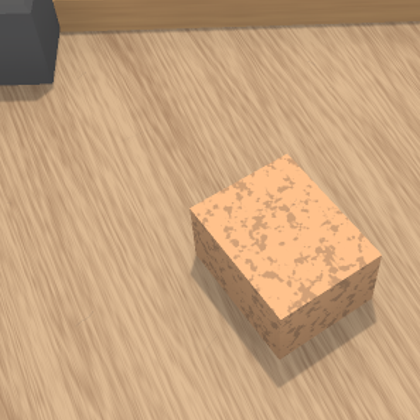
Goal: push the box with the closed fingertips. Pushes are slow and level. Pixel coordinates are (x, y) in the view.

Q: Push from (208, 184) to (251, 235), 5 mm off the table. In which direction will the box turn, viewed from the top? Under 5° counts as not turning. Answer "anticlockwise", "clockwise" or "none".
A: none
